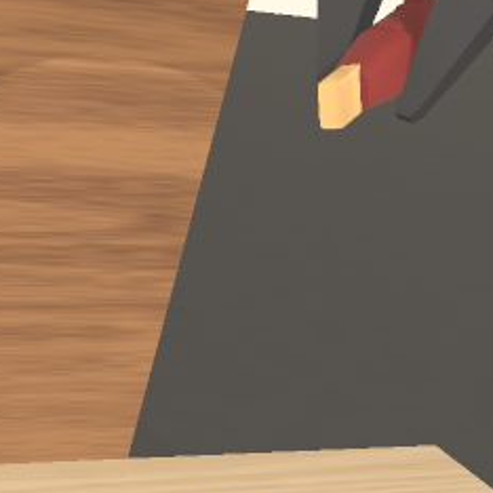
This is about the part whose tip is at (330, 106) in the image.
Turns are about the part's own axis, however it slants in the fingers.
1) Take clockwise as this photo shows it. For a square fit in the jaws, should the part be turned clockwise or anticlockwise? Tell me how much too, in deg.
Clockwise, 19°
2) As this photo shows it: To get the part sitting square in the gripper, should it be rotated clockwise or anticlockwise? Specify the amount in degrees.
Clockwise, 19°
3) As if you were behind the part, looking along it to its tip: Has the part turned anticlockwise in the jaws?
No
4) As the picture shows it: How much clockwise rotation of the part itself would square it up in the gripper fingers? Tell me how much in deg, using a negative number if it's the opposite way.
+19
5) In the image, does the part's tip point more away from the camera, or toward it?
Toward
